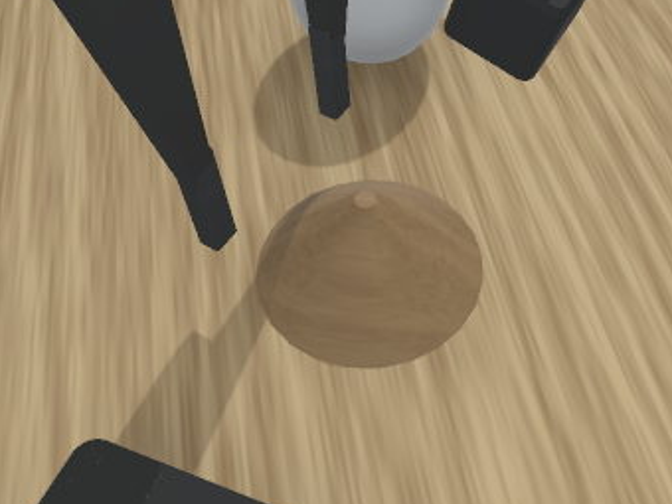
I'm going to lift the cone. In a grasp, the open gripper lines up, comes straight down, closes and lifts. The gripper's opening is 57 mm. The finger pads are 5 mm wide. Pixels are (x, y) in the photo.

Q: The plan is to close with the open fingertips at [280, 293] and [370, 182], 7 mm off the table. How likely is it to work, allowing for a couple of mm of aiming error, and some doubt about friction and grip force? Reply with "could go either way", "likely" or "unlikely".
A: unlikely
